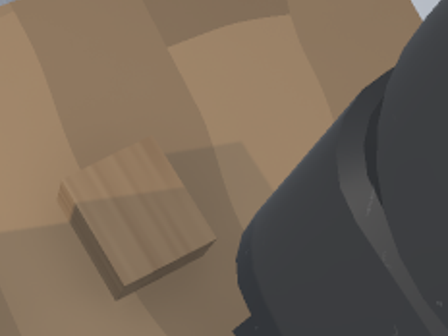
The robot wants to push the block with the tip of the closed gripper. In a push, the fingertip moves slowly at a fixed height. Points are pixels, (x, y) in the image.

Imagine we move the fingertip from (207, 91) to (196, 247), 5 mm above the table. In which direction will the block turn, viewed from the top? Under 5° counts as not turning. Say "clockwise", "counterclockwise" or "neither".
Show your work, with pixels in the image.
In the image, it goes mostly down.
The center of mass is at (133, 218). Projected to the push's height, it's at (132, 222).
The push's line passes right of the center of mass.
Pushing down, right of the center of mass, turns it clockwise.
Answer: clockwise
